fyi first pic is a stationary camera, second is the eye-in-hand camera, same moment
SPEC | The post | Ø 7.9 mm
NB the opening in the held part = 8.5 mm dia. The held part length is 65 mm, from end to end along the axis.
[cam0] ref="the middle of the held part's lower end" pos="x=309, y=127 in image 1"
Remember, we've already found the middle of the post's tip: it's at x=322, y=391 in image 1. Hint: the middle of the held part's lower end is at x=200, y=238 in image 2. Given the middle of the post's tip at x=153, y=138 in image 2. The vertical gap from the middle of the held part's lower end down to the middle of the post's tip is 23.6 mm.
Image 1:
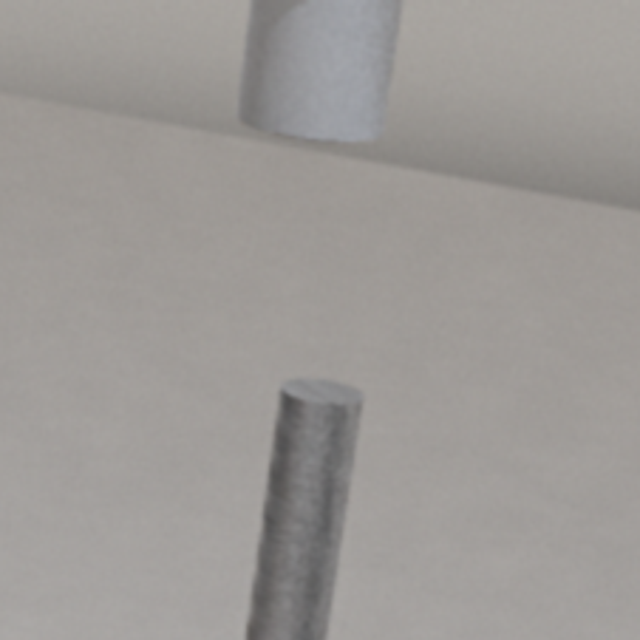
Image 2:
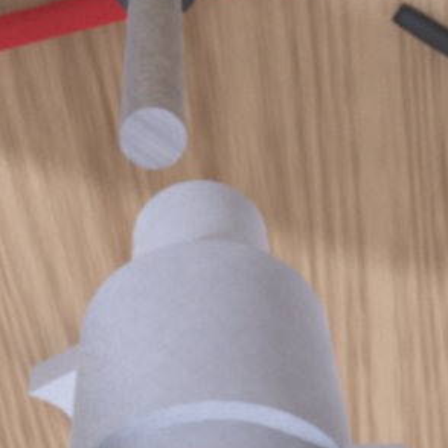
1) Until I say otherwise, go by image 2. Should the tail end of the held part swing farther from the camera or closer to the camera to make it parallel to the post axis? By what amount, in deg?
0 deg
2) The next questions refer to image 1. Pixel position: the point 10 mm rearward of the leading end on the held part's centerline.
x=324, y=13
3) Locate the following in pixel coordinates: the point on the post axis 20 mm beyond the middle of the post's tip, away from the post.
x=353, y=176
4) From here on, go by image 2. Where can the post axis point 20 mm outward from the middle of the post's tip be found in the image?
x=151, y=222
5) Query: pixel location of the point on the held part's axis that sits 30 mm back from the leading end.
x=209, y=424
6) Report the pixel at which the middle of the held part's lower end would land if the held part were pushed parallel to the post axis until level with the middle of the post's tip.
x=194, y=138
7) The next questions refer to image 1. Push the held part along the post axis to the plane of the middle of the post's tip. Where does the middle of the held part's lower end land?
x=273, y=379
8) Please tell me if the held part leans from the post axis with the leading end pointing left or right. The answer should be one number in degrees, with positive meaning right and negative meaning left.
0
